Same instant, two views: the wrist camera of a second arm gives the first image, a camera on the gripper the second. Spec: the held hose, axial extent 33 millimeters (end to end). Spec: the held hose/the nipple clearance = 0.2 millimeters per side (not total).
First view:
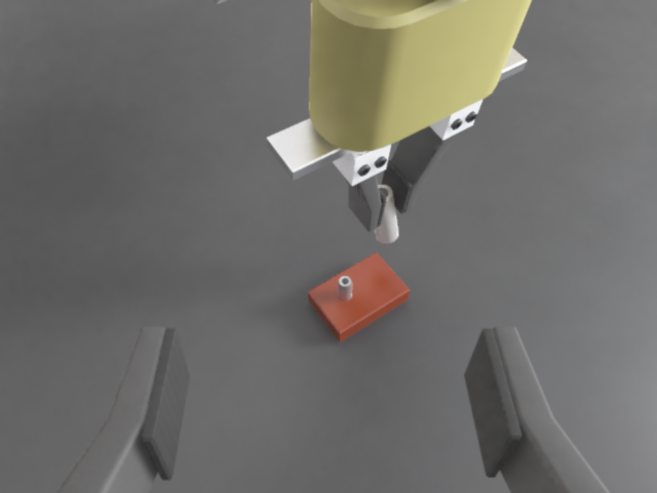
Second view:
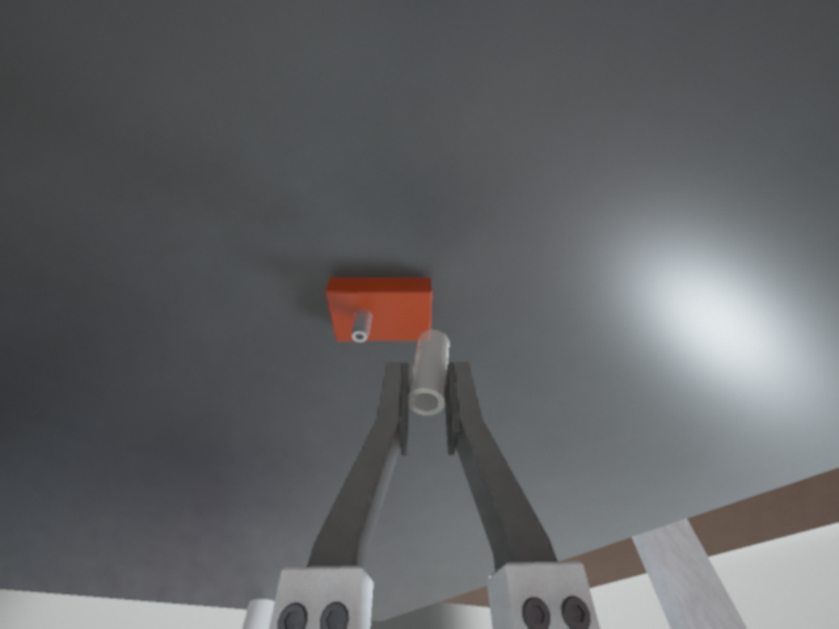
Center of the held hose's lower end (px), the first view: x=387, y=234
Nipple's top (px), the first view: x=345, y=281
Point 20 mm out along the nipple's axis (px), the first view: x=345, y=260
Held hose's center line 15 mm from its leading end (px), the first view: x=384, y=217
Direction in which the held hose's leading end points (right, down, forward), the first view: [0.19, 0.61, 0.77]
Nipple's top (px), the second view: x=359, y=336
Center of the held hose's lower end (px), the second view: x=433, y=341
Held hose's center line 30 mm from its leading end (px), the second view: x=426, y=395
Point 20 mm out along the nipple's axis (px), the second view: x=353, y=371
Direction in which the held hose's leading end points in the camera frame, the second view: [0.10, -0.53, 0.84]
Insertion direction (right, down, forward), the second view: [-0.02, -0.64, 0.77]
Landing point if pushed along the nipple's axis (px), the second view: x=432, y=325
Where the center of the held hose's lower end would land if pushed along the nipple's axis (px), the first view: x=385, y=245
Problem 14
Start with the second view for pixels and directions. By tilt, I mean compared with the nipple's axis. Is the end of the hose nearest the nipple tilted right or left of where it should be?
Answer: right
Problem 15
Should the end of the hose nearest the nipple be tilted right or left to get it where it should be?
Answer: left
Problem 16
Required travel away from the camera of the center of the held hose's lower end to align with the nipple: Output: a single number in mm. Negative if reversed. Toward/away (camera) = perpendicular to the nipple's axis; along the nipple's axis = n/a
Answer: 10
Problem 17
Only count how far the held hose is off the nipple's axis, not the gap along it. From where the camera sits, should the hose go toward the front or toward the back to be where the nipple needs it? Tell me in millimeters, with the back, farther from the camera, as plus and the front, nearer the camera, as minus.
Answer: +10 mm
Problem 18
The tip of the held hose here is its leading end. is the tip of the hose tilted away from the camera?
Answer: yes
